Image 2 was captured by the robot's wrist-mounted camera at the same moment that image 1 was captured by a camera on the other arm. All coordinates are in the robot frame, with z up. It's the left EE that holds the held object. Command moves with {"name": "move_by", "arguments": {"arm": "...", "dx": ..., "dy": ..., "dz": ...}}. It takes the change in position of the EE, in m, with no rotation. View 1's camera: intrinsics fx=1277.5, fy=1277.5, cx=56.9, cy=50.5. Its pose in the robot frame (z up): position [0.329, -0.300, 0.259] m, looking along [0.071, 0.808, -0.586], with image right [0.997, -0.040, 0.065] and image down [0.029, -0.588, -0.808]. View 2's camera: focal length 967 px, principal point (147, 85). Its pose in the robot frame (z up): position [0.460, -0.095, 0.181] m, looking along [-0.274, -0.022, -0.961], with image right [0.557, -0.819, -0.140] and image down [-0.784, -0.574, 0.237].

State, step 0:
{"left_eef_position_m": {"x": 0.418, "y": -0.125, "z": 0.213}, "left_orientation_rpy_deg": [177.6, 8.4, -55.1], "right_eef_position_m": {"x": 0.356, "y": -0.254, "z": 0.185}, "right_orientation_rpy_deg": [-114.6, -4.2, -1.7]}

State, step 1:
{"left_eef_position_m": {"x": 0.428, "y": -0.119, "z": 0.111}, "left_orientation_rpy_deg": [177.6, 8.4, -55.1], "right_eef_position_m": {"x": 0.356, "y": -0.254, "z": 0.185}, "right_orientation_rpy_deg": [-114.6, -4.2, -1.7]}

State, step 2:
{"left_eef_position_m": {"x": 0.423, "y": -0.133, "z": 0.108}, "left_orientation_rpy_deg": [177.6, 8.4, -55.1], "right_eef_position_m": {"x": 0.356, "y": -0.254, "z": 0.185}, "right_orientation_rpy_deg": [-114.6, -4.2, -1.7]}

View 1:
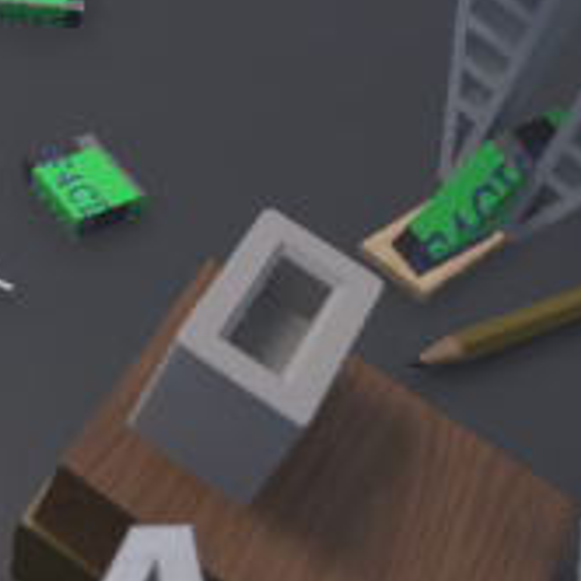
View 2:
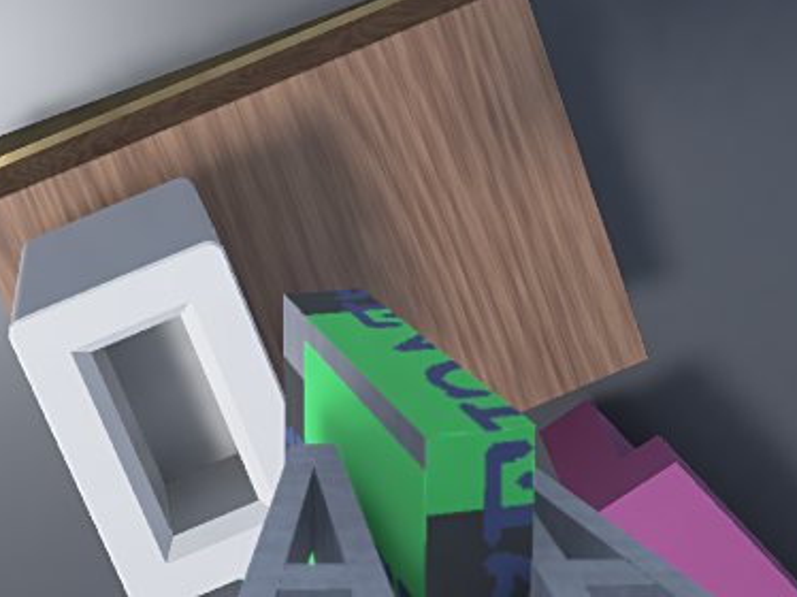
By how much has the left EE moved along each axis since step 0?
{"x": 0.005, "y": -0.008, "z": -0.105}

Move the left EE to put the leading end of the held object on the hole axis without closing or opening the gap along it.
{"name": "move_by", "arguments": {"arm": "left", "dx": -0.020, "dy": 0.000, "dz": 0.004}}

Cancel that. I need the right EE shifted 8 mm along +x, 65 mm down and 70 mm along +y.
{"name": "move_by", "arguments": {"arm": "right", "dx": 0.008, "dy": 0.070, "dz": -0.065}}

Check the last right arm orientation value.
[-114.6, -4.2, -1.7]
